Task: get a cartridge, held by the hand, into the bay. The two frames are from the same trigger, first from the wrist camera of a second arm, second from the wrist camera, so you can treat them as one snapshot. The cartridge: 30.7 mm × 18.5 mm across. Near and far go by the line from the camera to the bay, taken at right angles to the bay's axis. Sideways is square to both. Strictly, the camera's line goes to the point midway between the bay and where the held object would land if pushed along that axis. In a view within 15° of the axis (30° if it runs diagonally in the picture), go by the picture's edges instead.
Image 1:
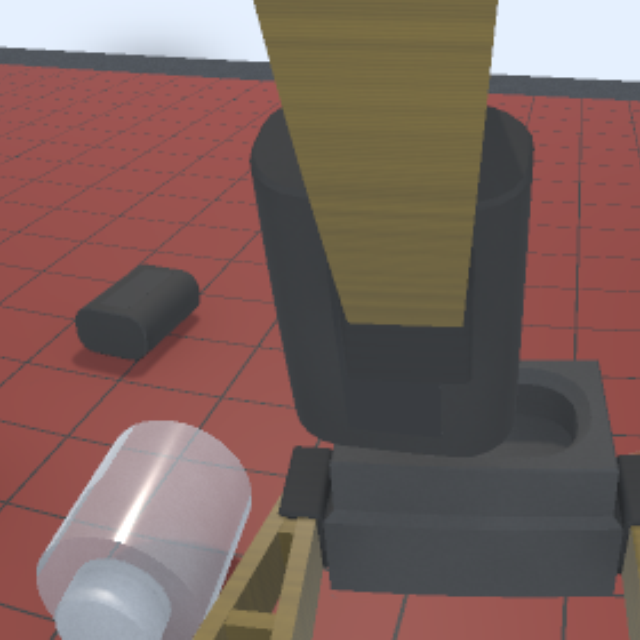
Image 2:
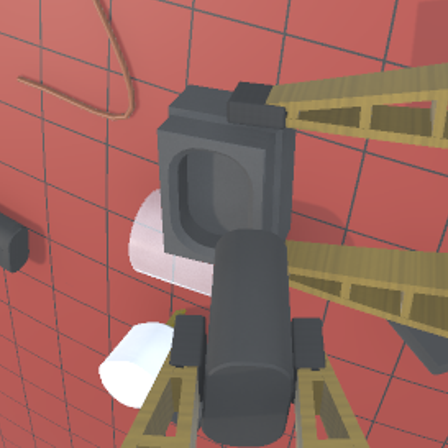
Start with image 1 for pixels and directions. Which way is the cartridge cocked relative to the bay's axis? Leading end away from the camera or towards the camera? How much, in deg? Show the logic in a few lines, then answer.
If it were straight, the cartridge would be seen about 54° from end-on
It's seen about 37° from end-on
Its back end leans 54 - 37 = 17° towards the camera, so its leading end points away from the camera
Answer: Away, 17°

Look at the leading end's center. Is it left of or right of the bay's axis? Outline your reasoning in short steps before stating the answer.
Leading end at (406, 400), bay at (475, 408)
Gap along the axis ≈ 12.6 mm
Pushed straight in, it lands at (408, 467)
Its miss has a component of 67.4 px left
Scale that way ≈ 6.53 px/mm
Offset = 67.4 / 6.53 = 10.3 mm
Answer: Left

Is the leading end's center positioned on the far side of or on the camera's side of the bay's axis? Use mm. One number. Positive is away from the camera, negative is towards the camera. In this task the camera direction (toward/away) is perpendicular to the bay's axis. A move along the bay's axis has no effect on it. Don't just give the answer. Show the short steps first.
Image 1: leading end at (406, 400), bay at (475, 408)
Image 2: leading end at (248, 273), bay at (210, 206)
Let g be the gap along the axis, d the offset away from image 1's camera, and s the offset to the right in image 1
s ≈ -10.3 mm
In image 1 it looks 0.9 mm out along the axis: 0.8 g + 0.6 d + 0.02 s = 0.9
In image 2 it looks 18.1 mm across the axis (right is positive): -0.87 d - 0.49 s = 18.1
Solving: g = 12.6 mm, d = -15.0 mm
Answer: -15.0

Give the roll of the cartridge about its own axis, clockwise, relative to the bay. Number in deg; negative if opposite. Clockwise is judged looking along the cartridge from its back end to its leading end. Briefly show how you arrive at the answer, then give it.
Across its leading end, its midline runs from (303, 388) to (512, 409)
Matched to the bay, that would run from (302, 394) to (512, 403)
So it's rolled about 4° clockwise
Answer: +4

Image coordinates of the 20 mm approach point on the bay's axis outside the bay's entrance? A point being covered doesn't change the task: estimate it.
(477, 303)

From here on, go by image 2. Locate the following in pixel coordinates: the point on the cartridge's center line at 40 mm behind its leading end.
(246, 389)

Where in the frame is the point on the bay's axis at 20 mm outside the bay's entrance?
(182, 249)

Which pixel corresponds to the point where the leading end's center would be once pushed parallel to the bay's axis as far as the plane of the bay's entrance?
(262, 245)
